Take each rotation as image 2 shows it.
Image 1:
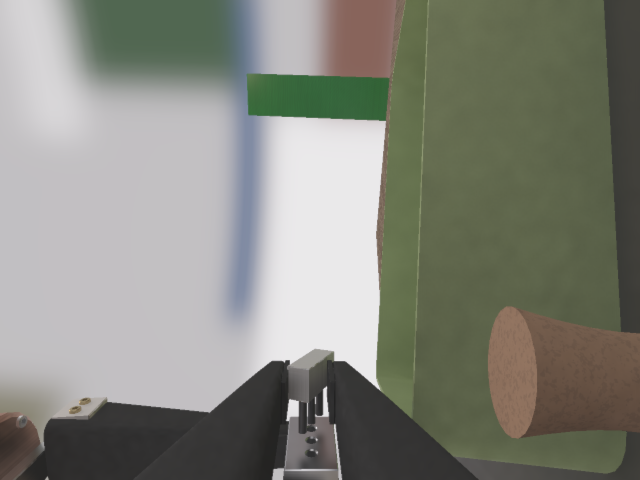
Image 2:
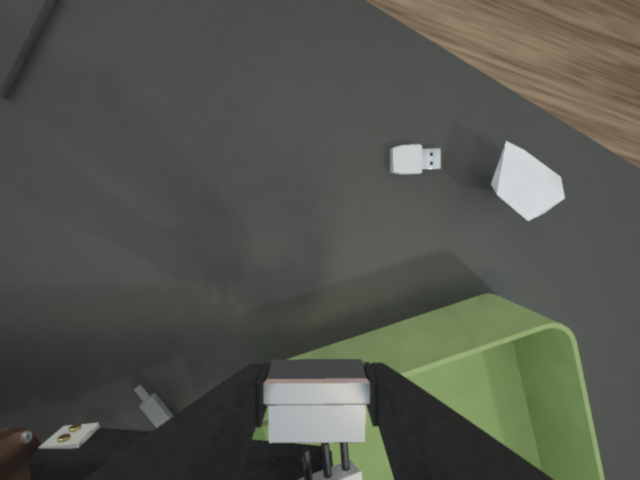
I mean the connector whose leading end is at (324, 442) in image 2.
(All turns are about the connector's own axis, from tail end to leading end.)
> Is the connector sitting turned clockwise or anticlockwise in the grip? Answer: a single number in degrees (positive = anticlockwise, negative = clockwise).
25
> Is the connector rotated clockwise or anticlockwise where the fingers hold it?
anticlockwise
